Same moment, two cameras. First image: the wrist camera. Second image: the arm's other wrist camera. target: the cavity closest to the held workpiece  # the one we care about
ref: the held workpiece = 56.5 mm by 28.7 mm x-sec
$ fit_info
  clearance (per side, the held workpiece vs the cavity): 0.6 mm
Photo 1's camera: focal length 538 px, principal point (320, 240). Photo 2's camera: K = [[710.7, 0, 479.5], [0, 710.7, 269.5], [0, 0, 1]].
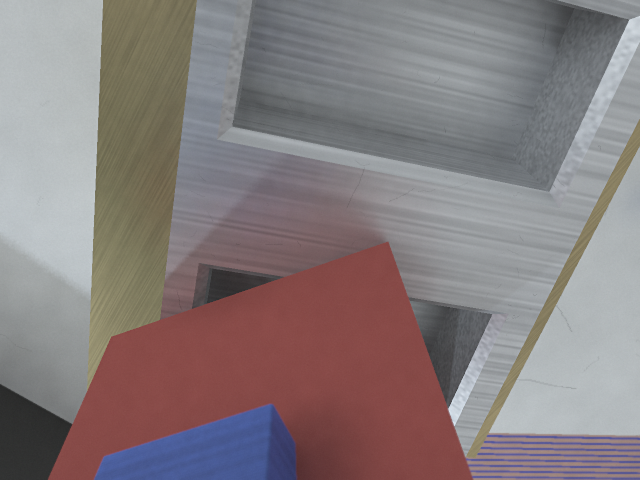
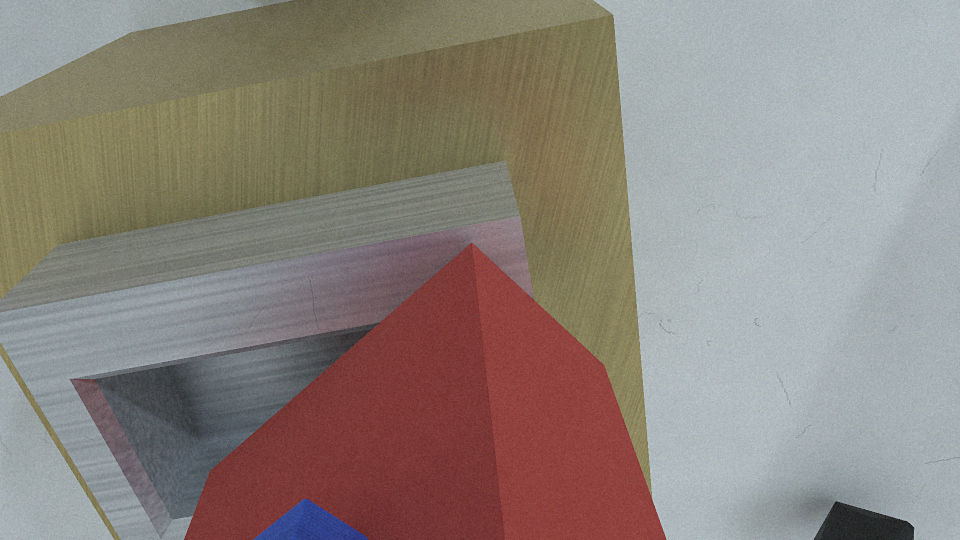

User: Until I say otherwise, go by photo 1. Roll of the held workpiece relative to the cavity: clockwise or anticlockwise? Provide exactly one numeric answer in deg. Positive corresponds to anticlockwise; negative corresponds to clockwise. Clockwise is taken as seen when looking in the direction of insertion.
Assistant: 33
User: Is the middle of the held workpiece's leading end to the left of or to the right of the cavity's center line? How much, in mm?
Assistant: 13.1 mm left
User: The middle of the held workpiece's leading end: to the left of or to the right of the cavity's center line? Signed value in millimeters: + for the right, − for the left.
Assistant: -13.1
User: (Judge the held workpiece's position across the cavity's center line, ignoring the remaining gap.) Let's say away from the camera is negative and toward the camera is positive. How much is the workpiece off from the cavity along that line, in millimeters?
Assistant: +4.2 mm
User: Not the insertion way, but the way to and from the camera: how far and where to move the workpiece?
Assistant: 4.2 mm farther from the camera
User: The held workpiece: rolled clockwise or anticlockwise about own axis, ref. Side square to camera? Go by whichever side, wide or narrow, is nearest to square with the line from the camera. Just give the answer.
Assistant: anticlockwise
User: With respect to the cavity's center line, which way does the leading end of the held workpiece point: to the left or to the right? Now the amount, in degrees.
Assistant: 0 degrees
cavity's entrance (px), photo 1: (339, 356)
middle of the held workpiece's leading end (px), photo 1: (274, 345)
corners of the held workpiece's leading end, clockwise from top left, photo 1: (111, 336), (388, 241), (427, 354), (179, 432)
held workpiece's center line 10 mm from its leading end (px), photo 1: (273, 380)
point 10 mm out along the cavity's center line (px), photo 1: (344, 392)
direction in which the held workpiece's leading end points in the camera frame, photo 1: [-0.06, -0.48, 0.88]
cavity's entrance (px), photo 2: (313, 430)
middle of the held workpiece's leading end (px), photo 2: (402, 419)
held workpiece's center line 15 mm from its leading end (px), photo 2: (398, 492)
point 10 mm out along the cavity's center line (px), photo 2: (303, 478)
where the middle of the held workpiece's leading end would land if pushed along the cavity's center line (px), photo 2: (402, 418)
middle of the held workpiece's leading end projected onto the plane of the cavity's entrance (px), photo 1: (274, 345)
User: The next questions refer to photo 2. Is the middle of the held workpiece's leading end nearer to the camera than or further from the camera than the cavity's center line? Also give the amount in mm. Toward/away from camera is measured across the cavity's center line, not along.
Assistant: 4.2 mm nearer
